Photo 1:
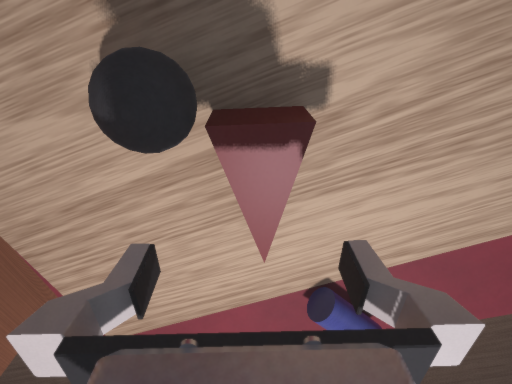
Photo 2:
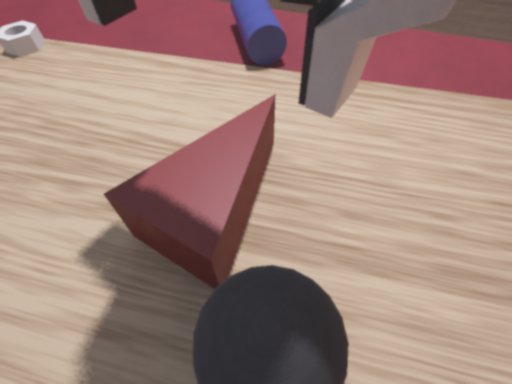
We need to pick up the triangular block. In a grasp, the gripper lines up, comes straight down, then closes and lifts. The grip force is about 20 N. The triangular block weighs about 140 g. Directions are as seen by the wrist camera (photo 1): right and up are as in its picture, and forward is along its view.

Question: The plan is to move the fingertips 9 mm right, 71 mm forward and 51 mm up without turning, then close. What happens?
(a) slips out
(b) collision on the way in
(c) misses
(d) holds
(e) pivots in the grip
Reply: d

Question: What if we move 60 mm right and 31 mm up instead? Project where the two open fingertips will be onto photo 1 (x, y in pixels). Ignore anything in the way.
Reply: (292, 189) and (472, 187)

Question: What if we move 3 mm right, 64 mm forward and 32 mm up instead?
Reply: (195, 188) and (315, 187)

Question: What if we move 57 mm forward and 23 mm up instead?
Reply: (189, 201) and (314, 200)

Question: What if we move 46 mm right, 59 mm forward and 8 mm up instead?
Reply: (258, 224) and (381, 222)
